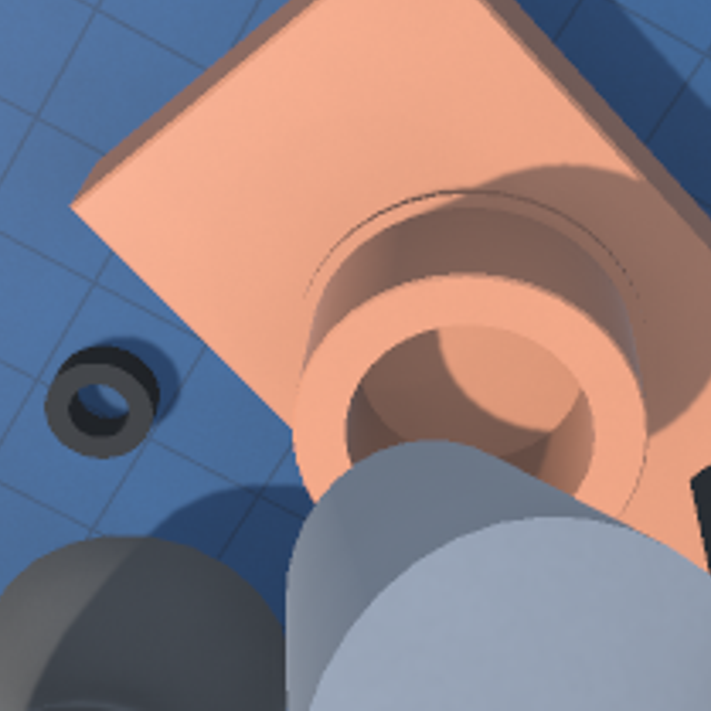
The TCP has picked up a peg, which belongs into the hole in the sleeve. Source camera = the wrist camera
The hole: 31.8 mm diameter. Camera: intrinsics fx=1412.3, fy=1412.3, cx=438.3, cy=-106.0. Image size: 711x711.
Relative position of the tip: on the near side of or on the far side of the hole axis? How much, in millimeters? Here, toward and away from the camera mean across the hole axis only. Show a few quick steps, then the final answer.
Tip at (430, 593), hole at (469, 436)
Gap along the axis ≈ 40.6 mm
Pushed straight in, it lands at (442, 358)
Its miss has a component of 76.5 px to the near side
Scale that way ≈ 6.98 px/mm
Offset = 76.5 / 6.98 = 11.0 mm
Answer: Near side, 11.0 mm
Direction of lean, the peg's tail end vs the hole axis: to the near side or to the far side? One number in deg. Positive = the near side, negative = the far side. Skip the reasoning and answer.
32
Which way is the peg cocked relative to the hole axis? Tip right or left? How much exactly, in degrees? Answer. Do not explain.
Left, 7°
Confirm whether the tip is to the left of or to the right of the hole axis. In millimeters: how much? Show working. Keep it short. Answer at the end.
Tip at (430, 593), hole at (469, 436)
Gap along the axis ≈ 40.6 mm
Pushed straight in, it lands at (442, 358)
Its miss has a component of 29.8 px left
Scale that way ≈ 7.93 px/mm
Offset = 29.8 / 7.93 = 3.8 mm
Answer: Left, 3.8 mm
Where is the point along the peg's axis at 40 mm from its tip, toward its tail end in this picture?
(486, 687)
